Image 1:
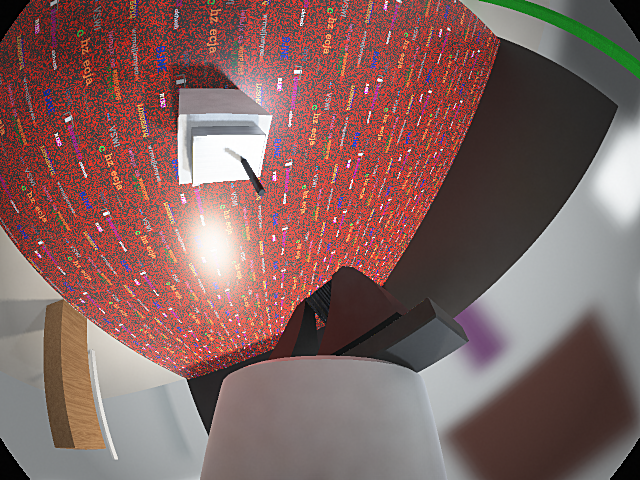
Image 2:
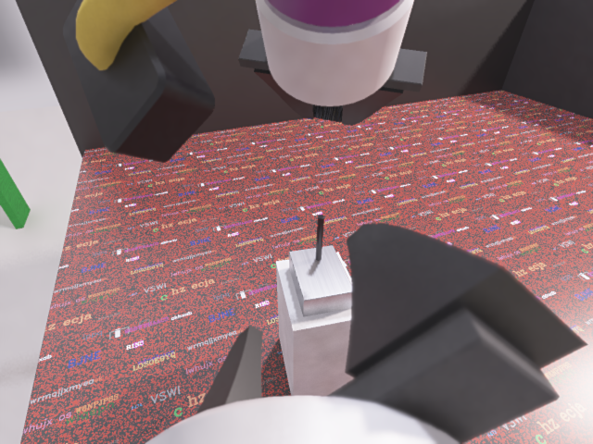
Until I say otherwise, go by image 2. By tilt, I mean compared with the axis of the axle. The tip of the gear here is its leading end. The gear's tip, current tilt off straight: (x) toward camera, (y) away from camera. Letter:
x

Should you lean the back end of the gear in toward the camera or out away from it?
toward

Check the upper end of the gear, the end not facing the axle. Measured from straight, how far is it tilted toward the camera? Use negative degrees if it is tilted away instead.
-20°

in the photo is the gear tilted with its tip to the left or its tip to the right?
left

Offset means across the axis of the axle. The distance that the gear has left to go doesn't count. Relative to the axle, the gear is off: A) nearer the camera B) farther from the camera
B

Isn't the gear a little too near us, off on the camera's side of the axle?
No

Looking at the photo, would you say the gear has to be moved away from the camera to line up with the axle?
No
